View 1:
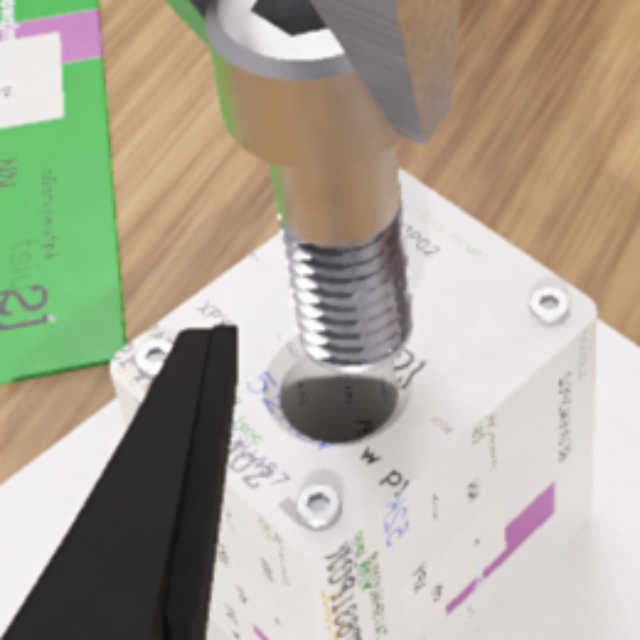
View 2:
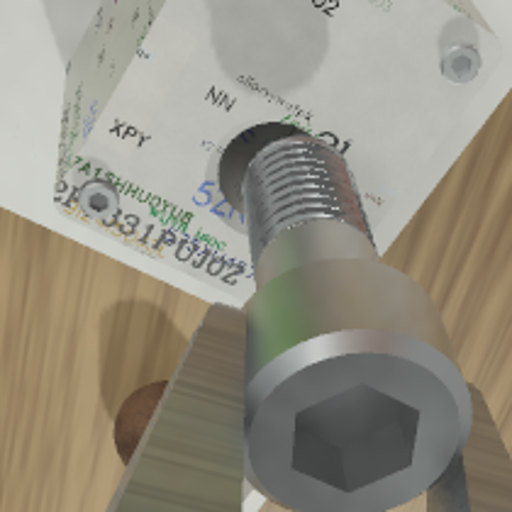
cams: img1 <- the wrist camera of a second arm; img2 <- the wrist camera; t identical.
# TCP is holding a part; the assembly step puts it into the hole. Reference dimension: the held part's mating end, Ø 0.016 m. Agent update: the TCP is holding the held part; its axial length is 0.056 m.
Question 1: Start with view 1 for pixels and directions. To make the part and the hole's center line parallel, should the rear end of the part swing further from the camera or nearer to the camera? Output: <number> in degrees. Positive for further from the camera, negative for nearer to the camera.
-2
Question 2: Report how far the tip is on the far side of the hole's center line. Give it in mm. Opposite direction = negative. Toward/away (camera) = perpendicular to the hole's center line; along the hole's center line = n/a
2.1
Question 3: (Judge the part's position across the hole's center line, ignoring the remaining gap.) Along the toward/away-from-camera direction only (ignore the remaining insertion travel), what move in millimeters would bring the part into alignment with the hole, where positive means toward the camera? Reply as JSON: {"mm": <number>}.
{"mm": 2.1}
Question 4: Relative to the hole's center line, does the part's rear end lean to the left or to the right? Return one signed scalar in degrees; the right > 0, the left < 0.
-1
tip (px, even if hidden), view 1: (356, 329)
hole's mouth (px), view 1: (337, 382)
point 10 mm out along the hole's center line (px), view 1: (331, 334)
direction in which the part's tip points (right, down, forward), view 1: [0.10, 0.81, 0.57]
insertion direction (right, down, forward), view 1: [0.08, 0.80, 0.59]
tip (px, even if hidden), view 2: (297, 185)
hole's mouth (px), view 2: (274, 179)
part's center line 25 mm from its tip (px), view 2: (318, 278)
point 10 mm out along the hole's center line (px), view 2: (282, 213)
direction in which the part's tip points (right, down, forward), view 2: [-0.13, -0.60, 0.79]
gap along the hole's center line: 7.8 mm
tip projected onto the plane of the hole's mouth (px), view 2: (291, 159)
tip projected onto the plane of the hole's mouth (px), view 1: (360, 367)
